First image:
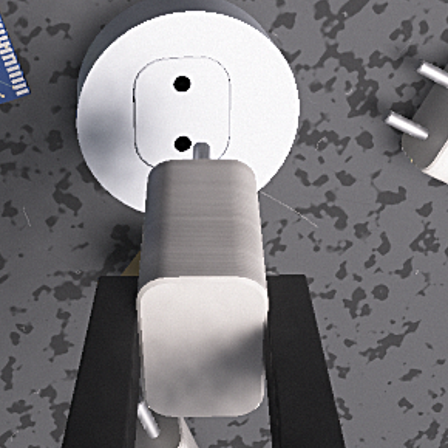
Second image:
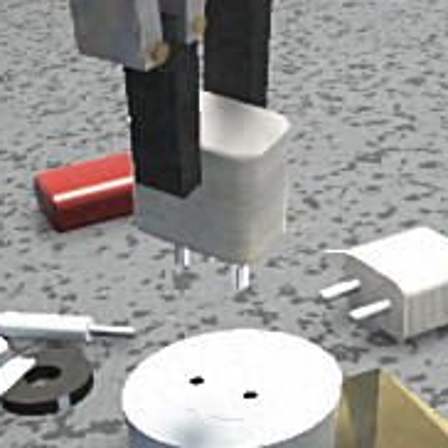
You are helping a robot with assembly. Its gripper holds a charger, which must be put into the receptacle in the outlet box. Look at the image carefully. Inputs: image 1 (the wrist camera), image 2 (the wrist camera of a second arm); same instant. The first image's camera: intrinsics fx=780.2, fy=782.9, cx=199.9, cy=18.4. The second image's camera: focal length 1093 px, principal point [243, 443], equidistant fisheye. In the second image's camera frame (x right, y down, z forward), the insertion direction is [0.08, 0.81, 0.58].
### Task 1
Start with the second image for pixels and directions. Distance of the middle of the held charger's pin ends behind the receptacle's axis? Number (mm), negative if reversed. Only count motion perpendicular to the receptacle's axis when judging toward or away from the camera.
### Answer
0

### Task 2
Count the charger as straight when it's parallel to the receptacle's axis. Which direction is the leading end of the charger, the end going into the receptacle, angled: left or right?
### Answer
left

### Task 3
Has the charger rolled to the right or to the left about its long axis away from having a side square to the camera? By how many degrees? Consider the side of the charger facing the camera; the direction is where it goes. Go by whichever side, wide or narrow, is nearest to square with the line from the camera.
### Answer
left, 32°

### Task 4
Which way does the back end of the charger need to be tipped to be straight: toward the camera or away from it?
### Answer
The back end needs to be tipped away from the camera.
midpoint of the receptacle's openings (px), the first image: [182, 114]
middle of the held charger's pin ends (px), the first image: [201, 178]
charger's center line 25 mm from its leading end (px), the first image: [202, 253]
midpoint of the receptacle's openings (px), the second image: [223, 388]
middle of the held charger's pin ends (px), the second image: [211, 273]
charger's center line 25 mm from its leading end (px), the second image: [209, 200]
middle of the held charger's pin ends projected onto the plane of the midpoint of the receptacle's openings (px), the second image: [223, 388]
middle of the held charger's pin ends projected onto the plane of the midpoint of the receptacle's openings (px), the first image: [182, 114]

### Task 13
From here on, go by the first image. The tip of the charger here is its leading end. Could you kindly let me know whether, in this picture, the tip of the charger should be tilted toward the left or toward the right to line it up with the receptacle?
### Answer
The tip should be tilted toward the left.

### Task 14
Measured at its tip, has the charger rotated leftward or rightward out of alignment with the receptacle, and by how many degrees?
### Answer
Rightward, 11°
